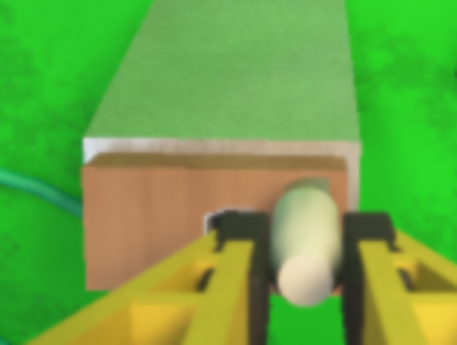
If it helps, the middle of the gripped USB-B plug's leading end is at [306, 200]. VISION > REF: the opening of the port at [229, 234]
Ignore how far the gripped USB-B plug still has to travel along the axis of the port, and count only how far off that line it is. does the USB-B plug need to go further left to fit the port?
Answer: yes
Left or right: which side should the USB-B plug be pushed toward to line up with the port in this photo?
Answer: left
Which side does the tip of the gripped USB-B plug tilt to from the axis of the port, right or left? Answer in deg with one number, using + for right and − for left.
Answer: 0
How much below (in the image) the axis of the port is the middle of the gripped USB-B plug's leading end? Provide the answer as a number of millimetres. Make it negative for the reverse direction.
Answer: -5.9
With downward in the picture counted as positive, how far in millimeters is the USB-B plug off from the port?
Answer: -5.9 mm
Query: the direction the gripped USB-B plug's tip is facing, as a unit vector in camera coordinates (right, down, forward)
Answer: [0.00, -0.23, 0.97]
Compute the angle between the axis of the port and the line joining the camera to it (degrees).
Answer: 16°
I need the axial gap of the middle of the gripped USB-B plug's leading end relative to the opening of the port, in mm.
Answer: 0.2 mm
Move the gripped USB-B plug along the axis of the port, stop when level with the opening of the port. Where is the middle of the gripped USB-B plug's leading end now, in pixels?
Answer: [306, 200]
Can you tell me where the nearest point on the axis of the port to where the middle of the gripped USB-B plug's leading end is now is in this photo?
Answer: [229, 234]
